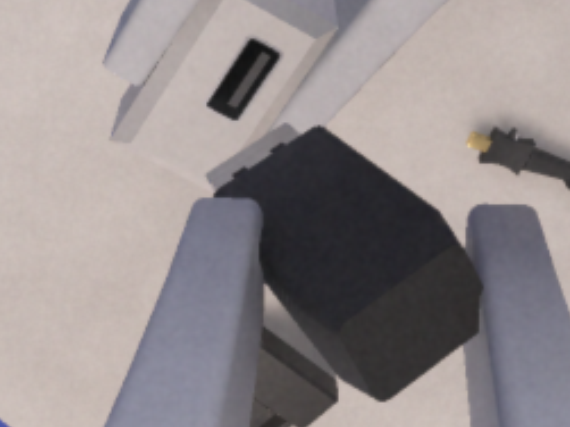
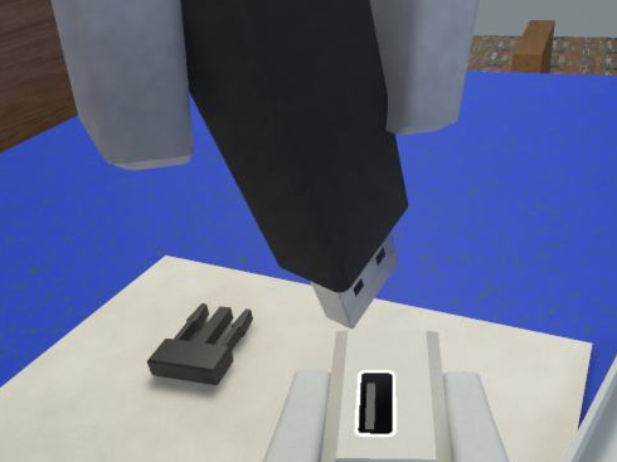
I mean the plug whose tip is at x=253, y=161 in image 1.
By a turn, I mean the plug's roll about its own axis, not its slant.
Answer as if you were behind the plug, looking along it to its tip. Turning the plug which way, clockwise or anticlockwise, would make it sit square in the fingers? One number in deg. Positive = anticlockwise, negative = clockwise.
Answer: -28
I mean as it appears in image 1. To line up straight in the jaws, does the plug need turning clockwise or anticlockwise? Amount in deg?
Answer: 28° clockwise
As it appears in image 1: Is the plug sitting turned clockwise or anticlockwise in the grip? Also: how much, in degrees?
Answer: 28° anticlockwise
